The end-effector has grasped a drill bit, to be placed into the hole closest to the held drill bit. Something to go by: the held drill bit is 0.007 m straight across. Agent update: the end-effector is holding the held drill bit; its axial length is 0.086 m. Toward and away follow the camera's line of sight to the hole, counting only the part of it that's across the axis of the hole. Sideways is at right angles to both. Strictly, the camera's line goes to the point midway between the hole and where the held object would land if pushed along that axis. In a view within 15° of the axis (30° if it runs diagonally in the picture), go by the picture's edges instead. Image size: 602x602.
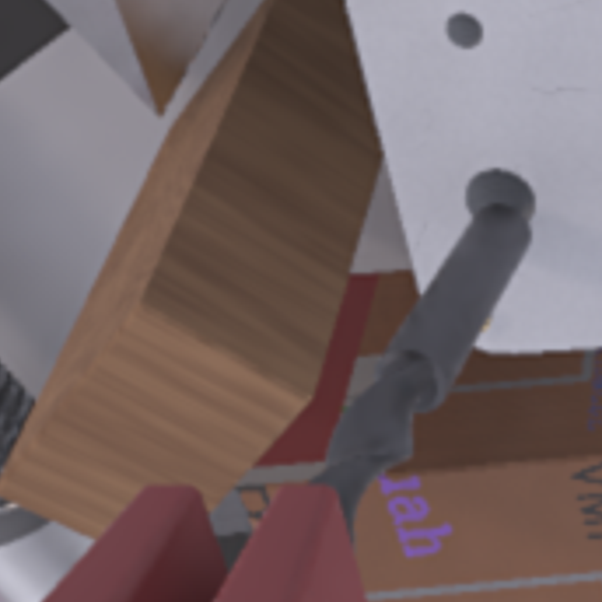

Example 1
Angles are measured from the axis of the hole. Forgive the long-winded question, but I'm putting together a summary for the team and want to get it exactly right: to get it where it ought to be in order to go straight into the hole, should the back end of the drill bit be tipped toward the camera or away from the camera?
Away
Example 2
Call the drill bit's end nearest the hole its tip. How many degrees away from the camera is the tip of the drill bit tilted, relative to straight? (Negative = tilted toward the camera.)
2.8°
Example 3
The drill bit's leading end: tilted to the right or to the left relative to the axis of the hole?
Right
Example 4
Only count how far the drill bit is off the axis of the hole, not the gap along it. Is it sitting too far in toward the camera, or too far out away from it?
Too far out away from it
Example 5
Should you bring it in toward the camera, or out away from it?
In toward the camera
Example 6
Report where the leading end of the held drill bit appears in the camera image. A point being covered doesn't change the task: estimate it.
(502, 229)
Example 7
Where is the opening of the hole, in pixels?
(500, 200)
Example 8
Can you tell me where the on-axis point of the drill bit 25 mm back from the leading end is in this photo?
(445, 323)
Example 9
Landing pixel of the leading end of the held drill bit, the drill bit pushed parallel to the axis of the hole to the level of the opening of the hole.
(504, 223)
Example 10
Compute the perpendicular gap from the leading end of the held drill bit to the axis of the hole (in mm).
2.9 mm
